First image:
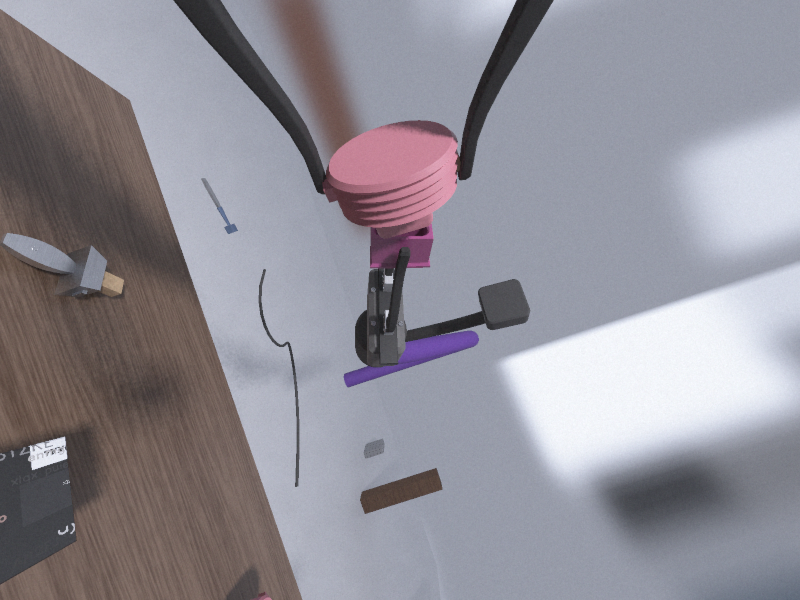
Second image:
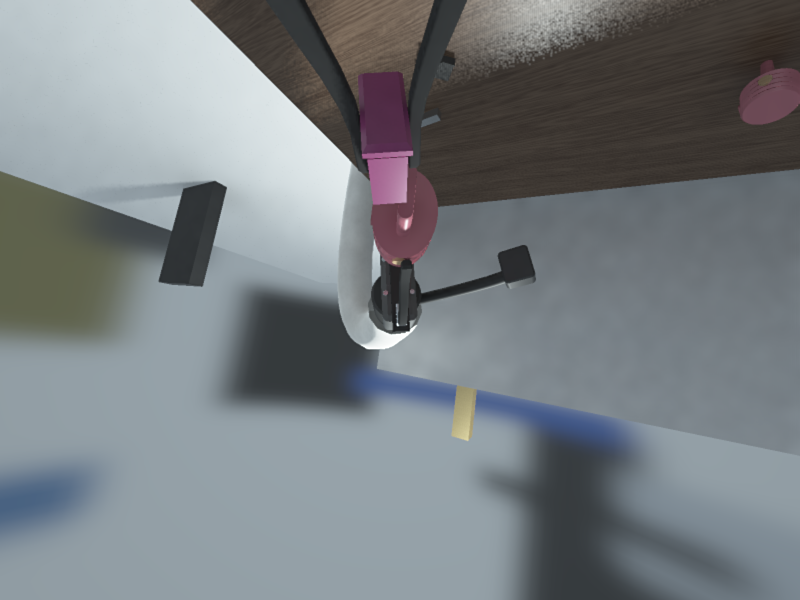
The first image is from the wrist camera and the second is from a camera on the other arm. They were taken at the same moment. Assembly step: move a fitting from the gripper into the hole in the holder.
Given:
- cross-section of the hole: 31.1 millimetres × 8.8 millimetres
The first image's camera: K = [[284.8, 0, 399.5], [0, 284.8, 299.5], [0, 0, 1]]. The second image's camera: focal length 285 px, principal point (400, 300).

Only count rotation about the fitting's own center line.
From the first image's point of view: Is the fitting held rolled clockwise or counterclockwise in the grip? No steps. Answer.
counterclockwise

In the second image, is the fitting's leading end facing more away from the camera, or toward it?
toward

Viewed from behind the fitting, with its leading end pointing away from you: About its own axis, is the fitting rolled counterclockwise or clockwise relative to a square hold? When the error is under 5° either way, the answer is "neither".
counterclockwise
